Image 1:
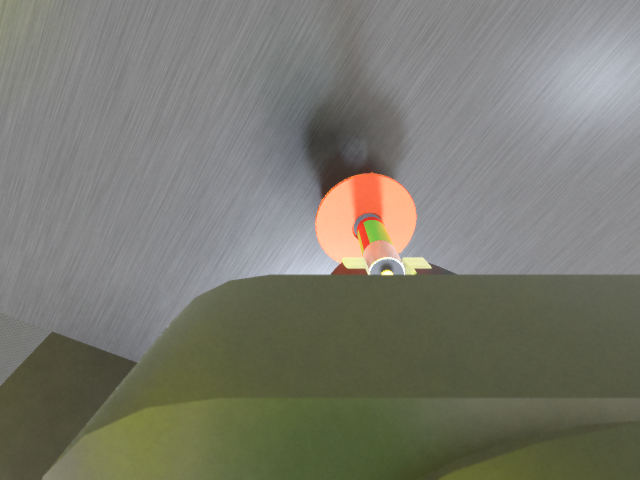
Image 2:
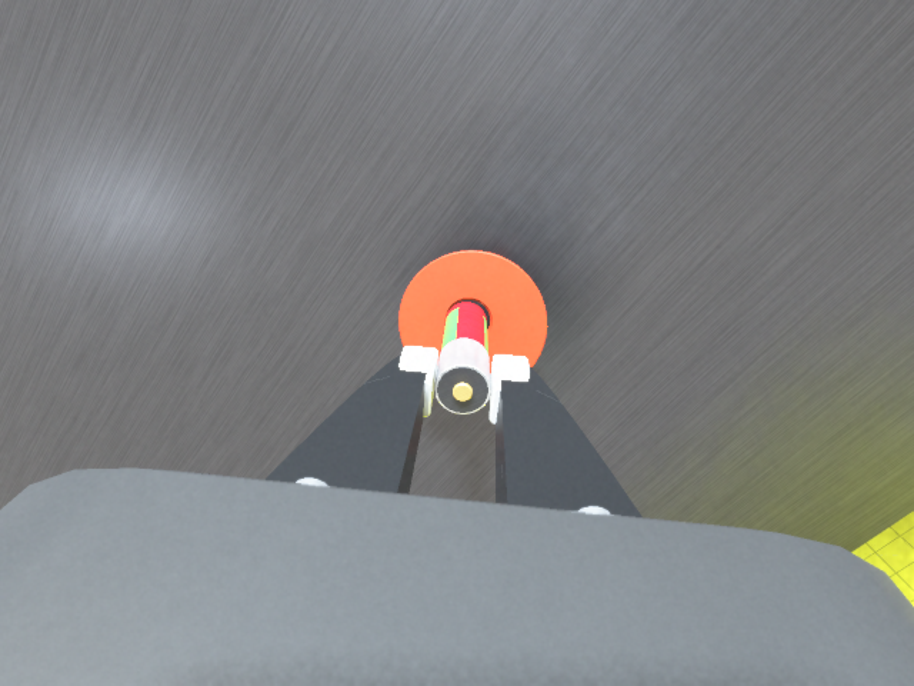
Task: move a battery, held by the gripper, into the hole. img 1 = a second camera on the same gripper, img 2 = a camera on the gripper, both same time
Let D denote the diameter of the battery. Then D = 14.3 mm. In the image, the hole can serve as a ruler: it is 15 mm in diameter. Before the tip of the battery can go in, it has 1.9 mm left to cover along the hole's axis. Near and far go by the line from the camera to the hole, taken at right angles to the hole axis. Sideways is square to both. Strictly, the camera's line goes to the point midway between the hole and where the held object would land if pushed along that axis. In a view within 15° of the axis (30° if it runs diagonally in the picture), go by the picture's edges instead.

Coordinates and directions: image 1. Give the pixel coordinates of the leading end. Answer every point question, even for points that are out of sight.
(370, 229)
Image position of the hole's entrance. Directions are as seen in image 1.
(368, 227)
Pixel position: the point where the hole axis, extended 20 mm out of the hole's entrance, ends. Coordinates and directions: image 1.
(376, 245)
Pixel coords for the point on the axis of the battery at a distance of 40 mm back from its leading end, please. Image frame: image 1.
(382, 263)
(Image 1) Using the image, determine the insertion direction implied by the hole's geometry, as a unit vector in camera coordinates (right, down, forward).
[-0.07, -0.44, 0.89]
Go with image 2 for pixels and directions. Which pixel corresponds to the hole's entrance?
(468, 321)
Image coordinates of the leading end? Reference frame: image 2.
(466, 321)
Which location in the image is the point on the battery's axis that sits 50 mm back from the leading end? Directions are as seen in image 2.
(462, 390)
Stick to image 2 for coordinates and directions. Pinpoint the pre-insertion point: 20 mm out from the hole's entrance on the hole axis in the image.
(462, 338)
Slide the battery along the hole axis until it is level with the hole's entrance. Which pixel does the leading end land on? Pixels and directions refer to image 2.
(466, 319)
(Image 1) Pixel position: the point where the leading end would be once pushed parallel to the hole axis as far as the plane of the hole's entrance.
(369, 228)
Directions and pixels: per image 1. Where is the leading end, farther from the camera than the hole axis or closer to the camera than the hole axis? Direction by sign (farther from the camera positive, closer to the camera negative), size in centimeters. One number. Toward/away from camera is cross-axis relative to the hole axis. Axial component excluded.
0.08
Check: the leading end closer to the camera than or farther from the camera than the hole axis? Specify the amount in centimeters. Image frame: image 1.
Farther, 0.08 cm
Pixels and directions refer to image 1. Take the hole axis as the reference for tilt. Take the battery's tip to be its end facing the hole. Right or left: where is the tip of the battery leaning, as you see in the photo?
right
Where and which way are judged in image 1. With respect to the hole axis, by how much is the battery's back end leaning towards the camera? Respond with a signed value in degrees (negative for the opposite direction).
7
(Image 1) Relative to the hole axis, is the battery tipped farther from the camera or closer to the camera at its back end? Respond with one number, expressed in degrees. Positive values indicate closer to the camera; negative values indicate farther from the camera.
7
